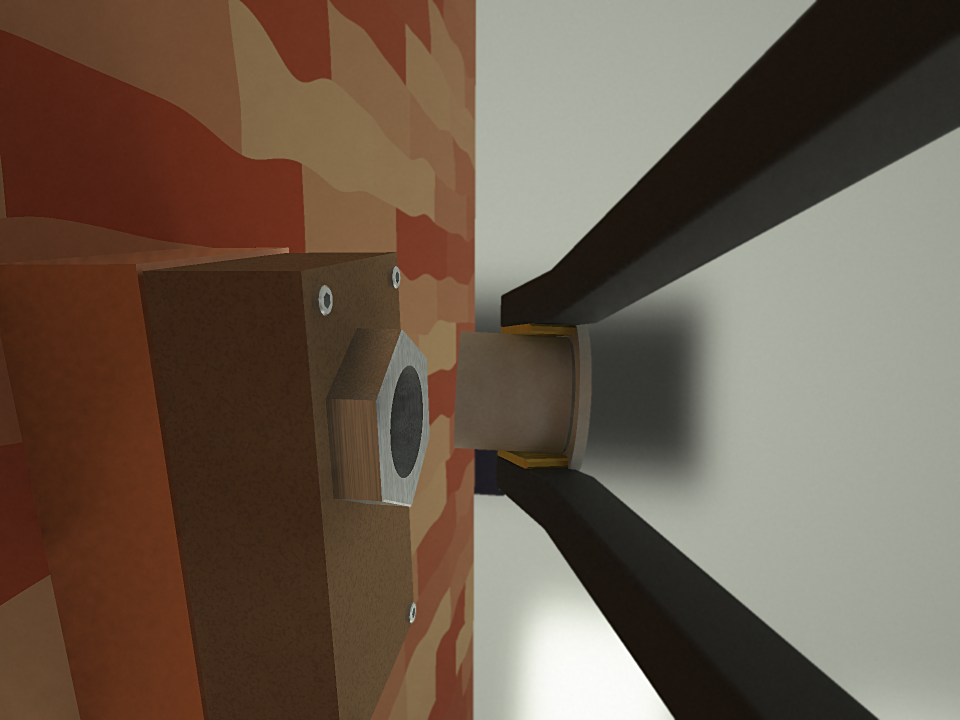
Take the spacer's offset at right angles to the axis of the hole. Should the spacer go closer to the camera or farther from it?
Farther
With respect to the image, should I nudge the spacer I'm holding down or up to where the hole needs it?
down
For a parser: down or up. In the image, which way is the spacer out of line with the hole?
up
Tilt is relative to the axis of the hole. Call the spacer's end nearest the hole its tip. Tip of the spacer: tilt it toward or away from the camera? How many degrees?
Away, 10°
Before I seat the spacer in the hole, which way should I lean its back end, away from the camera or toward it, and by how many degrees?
Toward the camera, by 10 degrees.
